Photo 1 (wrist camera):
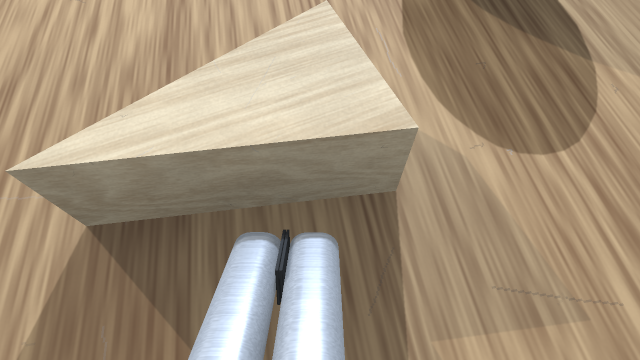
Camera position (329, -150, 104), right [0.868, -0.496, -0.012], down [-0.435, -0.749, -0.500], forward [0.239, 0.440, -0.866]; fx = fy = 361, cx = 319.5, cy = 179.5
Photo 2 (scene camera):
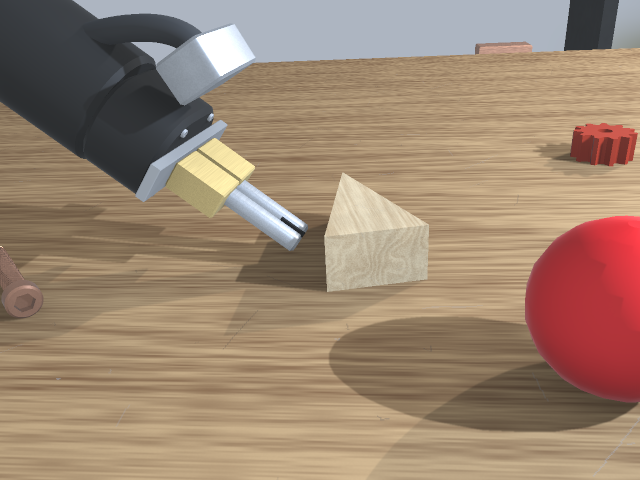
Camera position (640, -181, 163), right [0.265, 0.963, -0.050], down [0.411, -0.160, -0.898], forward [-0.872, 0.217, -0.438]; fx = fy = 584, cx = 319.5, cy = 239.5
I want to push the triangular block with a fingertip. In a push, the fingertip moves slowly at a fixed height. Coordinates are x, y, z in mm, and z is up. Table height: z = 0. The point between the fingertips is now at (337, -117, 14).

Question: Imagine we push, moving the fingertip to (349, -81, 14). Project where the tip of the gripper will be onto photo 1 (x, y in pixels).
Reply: (269, 130)

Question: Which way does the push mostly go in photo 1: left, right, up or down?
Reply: up

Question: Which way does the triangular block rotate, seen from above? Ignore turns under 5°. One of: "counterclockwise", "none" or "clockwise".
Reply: none

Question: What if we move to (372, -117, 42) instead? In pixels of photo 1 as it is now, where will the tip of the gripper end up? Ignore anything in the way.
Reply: (420, 122)

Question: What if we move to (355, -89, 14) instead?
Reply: (297, 142)

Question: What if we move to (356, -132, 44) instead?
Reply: (402, 207)
